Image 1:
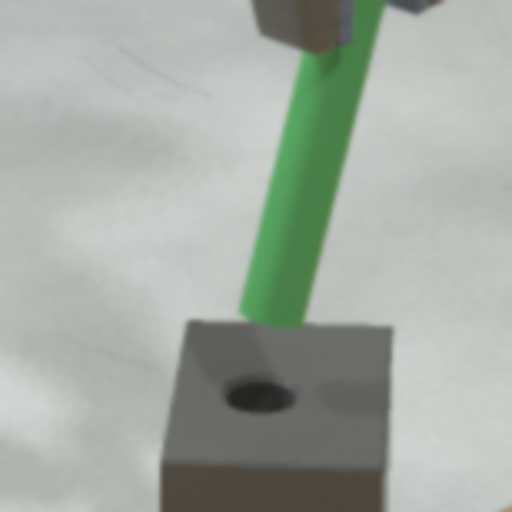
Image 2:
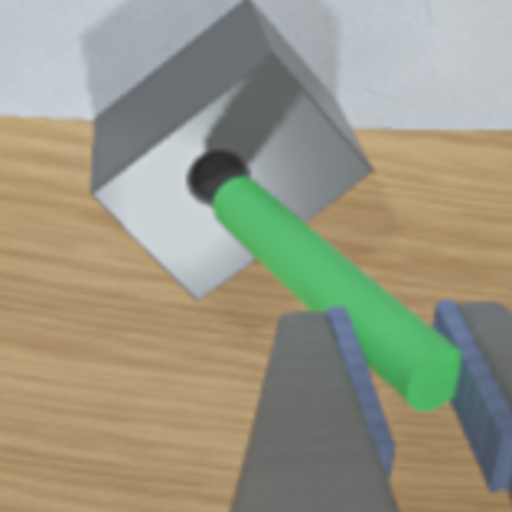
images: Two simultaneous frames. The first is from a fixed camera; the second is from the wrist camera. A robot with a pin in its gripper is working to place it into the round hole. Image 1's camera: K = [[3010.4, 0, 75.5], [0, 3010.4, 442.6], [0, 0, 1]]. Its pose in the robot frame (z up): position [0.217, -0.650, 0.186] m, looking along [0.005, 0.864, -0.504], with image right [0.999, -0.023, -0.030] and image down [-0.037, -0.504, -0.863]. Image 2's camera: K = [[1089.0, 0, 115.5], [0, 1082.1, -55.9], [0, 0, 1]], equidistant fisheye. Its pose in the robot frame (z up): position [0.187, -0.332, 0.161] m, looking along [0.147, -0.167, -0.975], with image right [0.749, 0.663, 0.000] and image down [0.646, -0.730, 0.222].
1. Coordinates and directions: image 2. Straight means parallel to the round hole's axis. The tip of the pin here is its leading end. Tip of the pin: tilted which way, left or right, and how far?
20° to the left
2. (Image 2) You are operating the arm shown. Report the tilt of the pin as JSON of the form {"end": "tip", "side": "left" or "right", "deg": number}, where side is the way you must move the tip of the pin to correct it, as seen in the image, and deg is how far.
{"end": "tip", "side": "right", "deg": 20}
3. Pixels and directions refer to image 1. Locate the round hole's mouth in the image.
(261, 393)
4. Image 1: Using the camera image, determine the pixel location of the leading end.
(270, 318)
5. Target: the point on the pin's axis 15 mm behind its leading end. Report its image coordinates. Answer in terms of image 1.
(304, 183)
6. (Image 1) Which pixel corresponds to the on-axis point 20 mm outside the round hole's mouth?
(261, 225)
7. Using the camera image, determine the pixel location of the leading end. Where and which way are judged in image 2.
(238, 202)
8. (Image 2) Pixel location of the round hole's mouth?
(218, 178)
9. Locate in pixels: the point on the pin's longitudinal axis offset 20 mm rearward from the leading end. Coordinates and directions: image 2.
(316, 273)
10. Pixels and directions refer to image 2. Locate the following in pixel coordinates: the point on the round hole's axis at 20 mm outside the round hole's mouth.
(233, 249)
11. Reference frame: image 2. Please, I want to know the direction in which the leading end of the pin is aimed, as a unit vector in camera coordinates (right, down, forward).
[-0.35, -0.20, 0.92]
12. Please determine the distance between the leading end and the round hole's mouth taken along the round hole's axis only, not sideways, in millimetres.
8.2
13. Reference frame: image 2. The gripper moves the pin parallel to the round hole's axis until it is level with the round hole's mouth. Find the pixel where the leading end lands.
(231, 175)
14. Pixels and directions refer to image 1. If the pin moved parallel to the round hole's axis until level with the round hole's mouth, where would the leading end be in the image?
(269, 386)
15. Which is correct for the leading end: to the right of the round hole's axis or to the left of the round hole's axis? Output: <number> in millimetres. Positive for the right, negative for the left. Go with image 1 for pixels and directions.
0.9
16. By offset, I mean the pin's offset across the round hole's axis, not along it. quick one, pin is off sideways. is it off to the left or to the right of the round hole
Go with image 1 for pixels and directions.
to the right
